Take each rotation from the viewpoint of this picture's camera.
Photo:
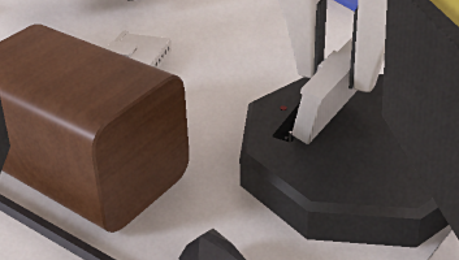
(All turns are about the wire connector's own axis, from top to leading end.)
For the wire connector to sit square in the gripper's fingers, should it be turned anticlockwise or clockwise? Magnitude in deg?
Anticlockwise, 9 degrees

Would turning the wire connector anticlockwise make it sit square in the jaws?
Yes
